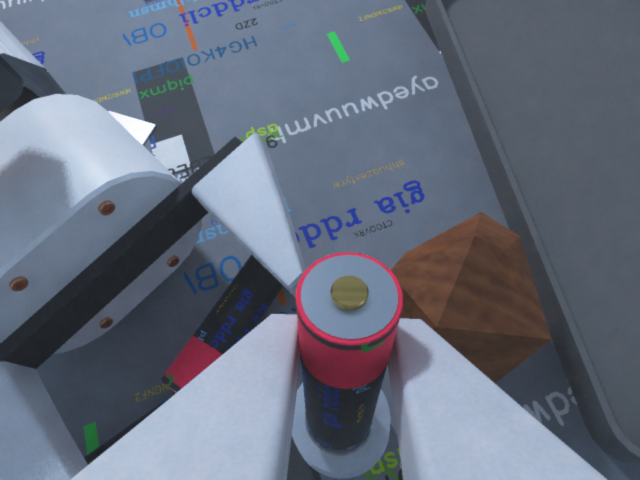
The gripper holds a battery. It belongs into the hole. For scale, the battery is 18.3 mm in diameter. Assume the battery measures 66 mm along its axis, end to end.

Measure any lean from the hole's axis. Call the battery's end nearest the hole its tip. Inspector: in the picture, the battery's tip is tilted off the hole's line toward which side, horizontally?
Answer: Left

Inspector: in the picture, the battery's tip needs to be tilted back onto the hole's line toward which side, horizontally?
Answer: Right

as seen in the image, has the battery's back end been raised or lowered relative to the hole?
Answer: it's been raised.

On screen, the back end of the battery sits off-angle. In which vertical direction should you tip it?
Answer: Down

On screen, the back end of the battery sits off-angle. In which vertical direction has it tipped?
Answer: Up
